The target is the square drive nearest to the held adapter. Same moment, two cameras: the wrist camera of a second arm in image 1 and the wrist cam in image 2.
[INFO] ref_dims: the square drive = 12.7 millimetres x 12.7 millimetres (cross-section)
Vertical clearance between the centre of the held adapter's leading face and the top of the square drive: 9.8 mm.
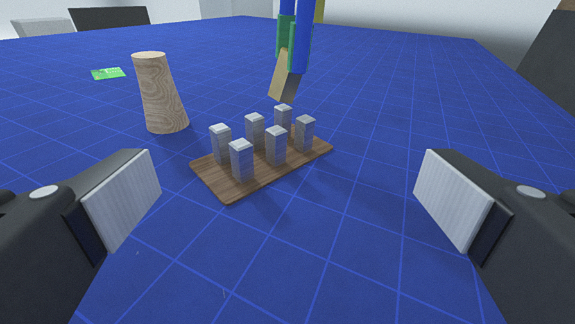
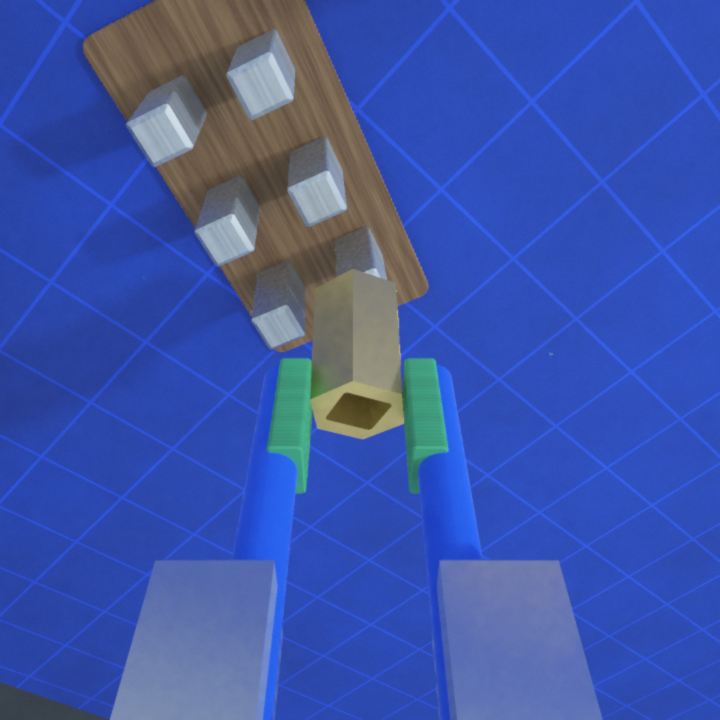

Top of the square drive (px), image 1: (283, 106)
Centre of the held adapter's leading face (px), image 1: (280, 97)
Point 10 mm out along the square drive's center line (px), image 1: (283, 95)
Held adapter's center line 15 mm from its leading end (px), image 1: (285, 81)
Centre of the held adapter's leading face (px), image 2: (357, 300)
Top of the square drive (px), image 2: (364, 294)
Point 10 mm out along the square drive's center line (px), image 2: (366, 312)
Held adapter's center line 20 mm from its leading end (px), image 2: (357, 355)
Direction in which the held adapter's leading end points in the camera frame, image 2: [-0.01, -0.78, 0.62]
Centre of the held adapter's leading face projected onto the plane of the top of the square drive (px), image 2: (355, 284)
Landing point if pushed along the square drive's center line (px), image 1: (280, 107)
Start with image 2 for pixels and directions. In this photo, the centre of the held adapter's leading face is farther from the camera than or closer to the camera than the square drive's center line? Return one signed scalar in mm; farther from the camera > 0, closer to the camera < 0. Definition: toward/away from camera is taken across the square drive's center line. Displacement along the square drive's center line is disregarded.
-4.0
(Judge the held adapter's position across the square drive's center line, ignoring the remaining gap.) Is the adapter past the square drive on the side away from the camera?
No
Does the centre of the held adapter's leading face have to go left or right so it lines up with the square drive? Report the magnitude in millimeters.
2.3 mm right
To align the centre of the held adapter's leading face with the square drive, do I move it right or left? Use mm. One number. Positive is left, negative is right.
-2.3
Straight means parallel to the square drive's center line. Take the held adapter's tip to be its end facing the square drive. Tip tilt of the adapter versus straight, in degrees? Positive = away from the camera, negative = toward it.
-15°
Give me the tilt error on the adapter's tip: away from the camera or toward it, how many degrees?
Toward the camera, 15°
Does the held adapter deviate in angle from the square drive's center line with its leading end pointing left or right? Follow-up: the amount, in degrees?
5 degrees right
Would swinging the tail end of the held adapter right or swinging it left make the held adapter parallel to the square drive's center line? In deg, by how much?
5 degrees right
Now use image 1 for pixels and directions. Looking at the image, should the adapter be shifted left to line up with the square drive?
No
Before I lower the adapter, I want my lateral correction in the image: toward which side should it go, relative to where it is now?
The right.
